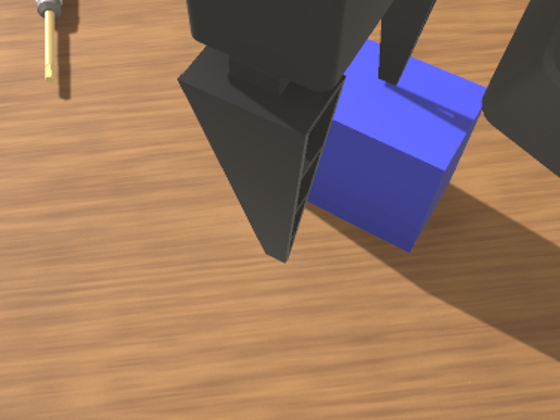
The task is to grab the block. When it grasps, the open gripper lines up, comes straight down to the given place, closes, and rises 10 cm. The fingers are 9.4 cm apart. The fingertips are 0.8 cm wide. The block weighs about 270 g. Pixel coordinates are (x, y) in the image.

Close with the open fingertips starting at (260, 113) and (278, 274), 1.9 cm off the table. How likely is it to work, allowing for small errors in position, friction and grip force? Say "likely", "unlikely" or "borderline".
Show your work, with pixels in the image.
Way in: clear.
The fingers overlap it by 5.2 cm from their tips.
They meet a corner or a slope.
That's too steep for friction to hold.
Answer: unlikely
